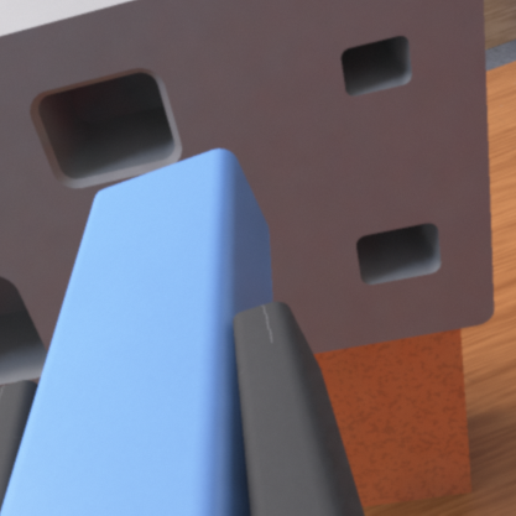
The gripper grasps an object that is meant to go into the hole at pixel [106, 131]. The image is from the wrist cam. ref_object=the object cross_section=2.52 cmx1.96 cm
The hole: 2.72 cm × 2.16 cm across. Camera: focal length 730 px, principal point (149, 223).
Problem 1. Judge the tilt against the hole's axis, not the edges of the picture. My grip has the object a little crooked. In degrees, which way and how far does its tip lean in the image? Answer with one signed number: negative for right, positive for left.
-3°
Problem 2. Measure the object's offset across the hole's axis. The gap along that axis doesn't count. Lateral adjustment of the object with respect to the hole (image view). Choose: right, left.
Left
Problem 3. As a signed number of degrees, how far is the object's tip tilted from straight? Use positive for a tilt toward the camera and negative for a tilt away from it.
+3°
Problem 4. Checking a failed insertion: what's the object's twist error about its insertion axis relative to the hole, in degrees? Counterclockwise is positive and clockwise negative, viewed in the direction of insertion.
10°
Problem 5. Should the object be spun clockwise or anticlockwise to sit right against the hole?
clockwise
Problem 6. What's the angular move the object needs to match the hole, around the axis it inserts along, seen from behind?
10 degrees clockwise
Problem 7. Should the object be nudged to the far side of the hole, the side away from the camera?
Yes
